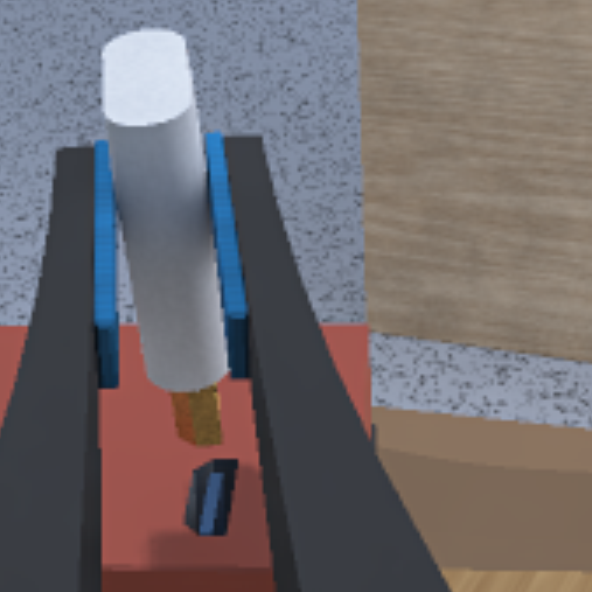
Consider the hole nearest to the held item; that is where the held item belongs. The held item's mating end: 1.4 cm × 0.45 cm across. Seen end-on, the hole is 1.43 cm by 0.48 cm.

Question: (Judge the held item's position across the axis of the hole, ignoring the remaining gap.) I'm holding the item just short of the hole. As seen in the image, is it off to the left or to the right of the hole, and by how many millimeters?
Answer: To the left, 0.6 mm

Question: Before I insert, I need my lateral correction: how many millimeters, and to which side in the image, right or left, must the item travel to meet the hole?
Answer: 0.6 mm, right

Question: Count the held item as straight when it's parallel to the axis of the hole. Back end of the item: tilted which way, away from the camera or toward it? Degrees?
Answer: Toward the camera, 5°

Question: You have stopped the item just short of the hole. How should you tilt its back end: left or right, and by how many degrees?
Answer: Right, 4°

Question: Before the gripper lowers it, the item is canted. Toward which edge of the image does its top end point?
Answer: Left

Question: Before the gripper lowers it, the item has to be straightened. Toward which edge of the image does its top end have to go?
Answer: Right

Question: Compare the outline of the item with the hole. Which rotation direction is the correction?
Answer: Clockwise

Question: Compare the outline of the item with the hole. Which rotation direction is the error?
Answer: Counterclockwise

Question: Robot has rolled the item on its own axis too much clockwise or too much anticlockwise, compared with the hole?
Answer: anticlockwise
